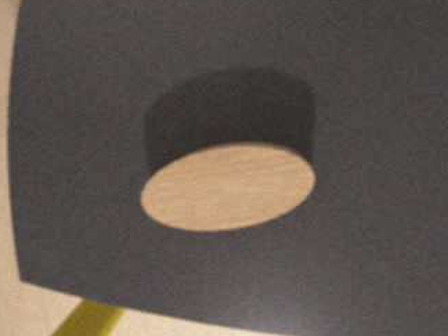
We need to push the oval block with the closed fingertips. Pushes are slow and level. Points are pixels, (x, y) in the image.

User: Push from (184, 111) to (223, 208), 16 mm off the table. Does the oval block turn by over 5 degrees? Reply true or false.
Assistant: true

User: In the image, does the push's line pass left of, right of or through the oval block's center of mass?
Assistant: Left of it

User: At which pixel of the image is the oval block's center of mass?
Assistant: (226, 185)

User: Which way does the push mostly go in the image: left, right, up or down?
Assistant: down
